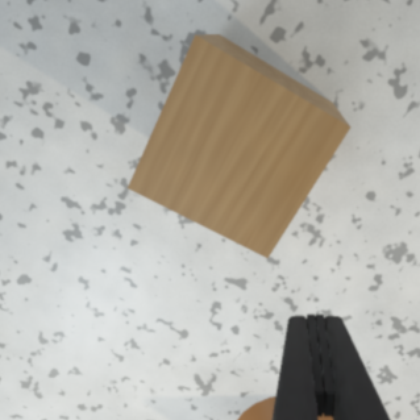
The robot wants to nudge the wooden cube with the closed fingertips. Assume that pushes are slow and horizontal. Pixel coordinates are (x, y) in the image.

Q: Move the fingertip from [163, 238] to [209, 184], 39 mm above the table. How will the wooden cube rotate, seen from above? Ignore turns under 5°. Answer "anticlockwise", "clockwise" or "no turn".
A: no turn
